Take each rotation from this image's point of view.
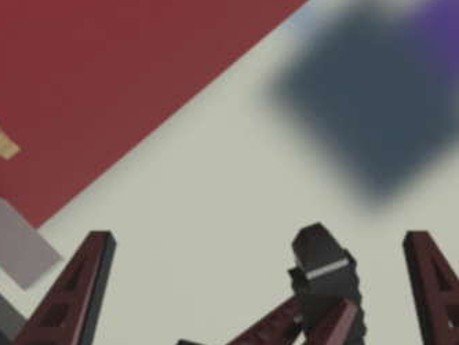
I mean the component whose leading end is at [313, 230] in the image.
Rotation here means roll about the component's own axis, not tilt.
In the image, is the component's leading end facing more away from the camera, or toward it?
toward
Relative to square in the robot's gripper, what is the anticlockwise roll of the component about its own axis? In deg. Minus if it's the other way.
-5
